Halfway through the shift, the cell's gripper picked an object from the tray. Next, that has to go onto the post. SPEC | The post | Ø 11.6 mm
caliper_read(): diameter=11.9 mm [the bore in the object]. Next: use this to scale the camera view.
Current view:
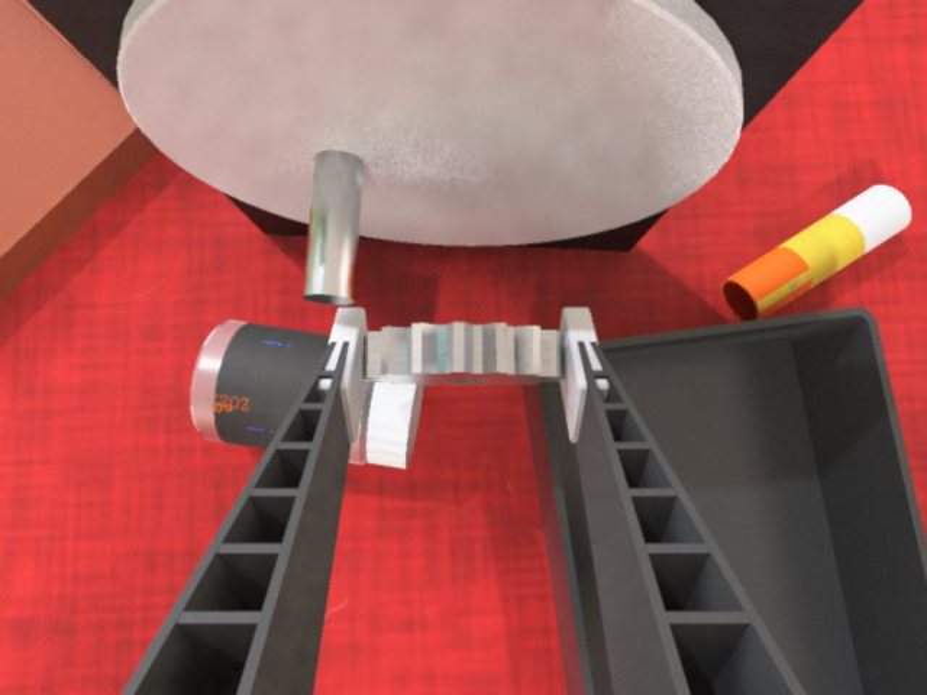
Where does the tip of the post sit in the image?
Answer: x=328, y=299

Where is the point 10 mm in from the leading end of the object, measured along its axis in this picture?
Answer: x=464, y=378

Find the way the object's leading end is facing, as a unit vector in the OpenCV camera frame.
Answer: [0.00, -0.99, 0.12]

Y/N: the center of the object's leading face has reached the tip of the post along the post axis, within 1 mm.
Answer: No

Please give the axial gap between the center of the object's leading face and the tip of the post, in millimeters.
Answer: 5.6

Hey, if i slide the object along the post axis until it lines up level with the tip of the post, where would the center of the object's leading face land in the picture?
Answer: x=465, y=315

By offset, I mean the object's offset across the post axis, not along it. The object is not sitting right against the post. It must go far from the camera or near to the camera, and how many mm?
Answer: Near to the camera, by 8.3 mm.

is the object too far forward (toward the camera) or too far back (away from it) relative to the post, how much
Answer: too far back, 8.3 mm

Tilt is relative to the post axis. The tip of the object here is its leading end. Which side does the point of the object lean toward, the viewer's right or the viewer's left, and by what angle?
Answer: The viewer's left, 2.9°

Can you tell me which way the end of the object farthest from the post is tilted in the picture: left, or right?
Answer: Right

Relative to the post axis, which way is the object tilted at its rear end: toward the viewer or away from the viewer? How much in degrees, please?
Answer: 0.1° away

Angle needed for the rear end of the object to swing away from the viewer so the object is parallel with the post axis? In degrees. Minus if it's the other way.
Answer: -0.1
